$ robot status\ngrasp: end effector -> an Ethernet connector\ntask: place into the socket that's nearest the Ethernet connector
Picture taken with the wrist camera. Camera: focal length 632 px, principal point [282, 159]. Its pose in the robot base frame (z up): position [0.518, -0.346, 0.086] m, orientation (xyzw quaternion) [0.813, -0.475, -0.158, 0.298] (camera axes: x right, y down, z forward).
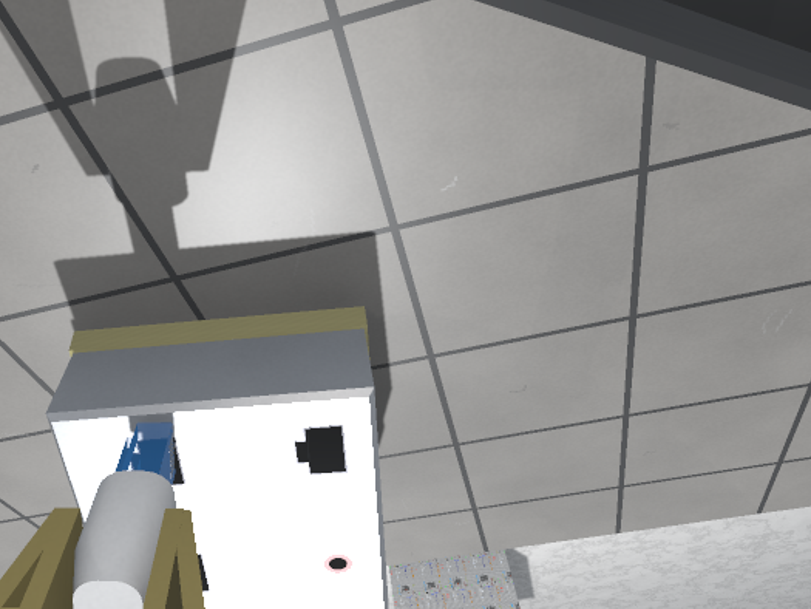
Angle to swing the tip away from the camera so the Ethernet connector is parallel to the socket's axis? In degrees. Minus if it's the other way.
-6
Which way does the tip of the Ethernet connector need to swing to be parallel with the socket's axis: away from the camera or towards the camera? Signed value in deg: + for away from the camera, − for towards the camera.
-6
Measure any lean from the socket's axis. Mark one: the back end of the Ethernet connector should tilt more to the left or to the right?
right
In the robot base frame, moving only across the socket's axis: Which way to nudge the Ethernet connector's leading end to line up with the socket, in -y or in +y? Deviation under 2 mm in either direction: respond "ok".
-y
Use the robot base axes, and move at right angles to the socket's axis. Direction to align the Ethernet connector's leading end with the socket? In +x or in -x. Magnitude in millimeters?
-x, 5.5 mm
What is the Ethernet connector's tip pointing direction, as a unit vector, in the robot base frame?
[-0.31, -0.22, -0.92]
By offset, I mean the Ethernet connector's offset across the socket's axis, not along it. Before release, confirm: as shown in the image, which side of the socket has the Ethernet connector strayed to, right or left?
Left
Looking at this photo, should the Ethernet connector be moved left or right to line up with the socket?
It should be moved right.
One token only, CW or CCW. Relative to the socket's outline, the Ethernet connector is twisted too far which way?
CW
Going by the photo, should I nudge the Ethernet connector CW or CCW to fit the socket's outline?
Nudge it 6° CCW.
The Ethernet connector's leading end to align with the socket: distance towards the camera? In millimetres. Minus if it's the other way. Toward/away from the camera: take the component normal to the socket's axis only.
-6.4
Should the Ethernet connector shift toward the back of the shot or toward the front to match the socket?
Toward the back
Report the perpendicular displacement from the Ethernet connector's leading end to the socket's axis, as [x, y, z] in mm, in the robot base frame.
[-5.5, -3.1, 1.8]
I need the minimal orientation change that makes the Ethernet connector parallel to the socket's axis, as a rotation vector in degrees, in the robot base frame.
[4, -5, 0]
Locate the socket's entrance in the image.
[161, 462]
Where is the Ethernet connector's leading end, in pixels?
[156, 447]
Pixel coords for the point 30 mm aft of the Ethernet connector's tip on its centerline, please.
[115, 596]
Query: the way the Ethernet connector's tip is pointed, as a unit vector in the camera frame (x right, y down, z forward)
[0.01, -0.29, 0.96]
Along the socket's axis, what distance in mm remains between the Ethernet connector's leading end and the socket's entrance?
2.2 mm
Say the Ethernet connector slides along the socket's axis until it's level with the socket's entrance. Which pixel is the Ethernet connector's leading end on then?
[158, 438]
